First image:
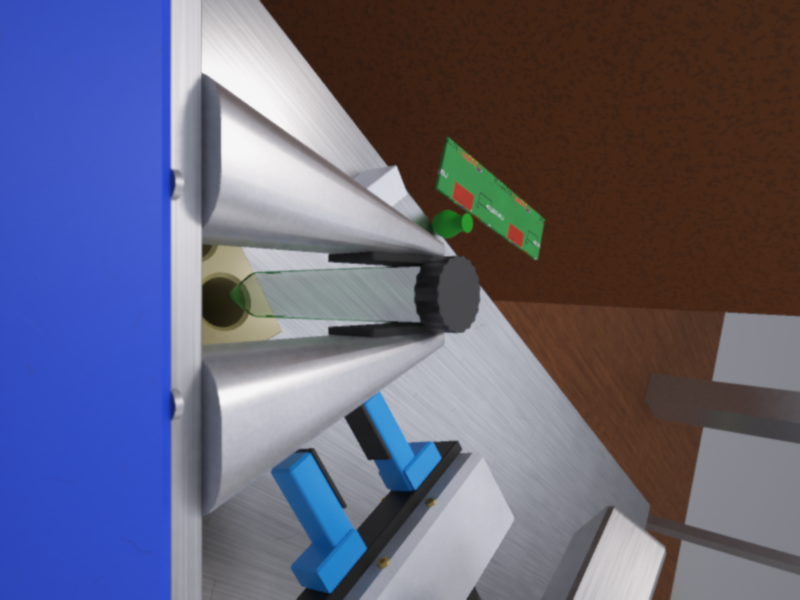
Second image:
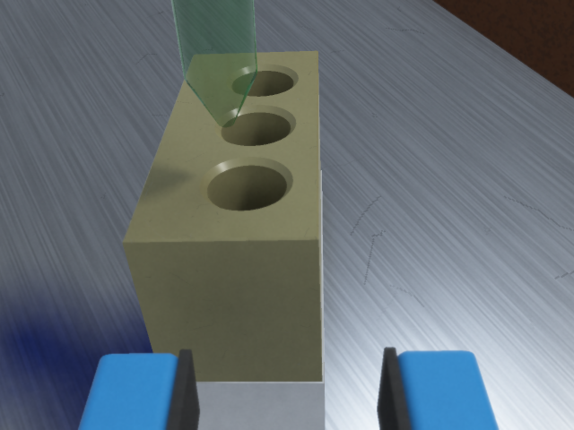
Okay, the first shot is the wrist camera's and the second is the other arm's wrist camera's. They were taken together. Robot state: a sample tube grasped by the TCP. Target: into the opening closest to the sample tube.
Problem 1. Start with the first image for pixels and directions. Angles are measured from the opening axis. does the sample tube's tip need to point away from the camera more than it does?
yes

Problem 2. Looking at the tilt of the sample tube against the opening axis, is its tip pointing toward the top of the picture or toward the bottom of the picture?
up

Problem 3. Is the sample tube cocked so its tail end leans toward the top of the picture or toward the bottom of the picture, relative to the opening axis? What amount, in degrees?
down, 11°

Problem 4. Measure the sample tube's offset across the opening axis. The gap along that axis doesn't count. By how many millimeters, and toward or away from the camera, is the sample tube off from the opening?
3.5 mm toward the camera.

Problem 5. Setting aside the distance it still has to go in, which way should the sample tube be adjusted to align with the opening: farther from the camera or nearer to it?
Farther
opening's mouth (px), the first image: (223, 301)
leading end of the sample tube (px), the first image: (234, 294)
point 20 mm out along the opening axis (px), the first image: (249, 292)
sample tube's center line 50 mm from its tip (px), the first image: (332, 294)
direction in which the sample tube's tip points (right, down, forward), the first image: [-0.78, 0.00, 0.63]
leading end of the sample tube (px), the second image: (226, 121)
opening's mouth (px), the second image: (246, 182)
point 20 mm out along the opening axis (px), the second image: (238, 109)
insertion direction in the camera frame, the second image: [0.05, 0.79, 0.61]
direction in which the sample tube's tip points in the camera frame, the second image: [0.00, 0.65, 0.76]
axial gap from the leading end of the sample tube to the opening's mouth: 16.0 mm
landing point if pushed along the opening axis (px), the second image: (233, 179)
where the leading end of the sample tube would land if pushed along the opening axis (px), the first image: (214, 301)

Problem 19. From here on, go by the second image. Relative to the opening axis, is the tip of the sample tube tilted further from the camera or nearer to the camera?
further
